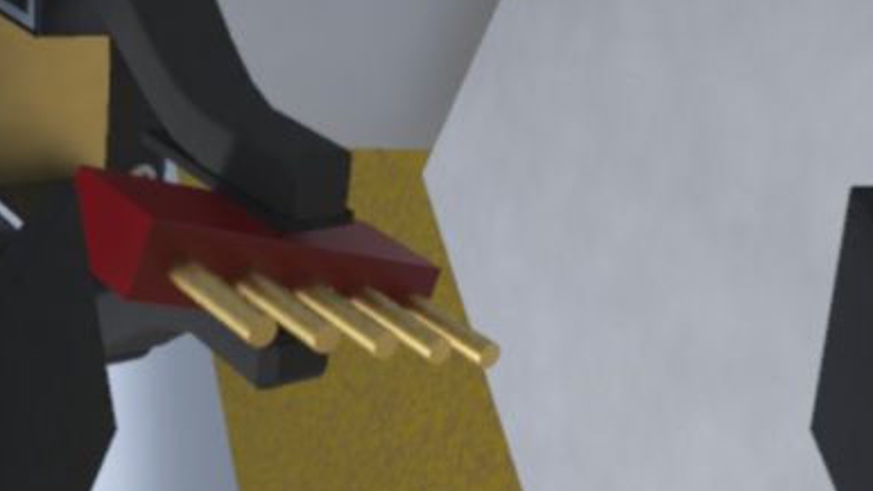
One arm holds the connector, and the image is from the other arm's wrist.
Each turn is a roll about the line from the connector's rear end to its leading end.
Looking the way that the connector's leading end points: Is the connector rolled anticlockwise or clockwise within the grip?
Anticlockwise

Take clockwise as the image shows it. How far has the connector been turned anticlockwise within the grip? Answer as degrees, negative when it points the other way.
-16

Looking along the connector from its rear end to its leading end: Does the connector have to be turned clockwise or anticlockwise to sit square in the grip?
Clockwise

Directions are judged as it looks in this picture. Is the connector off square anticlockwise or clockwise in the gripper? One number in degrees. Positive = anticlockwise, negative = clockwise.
-16
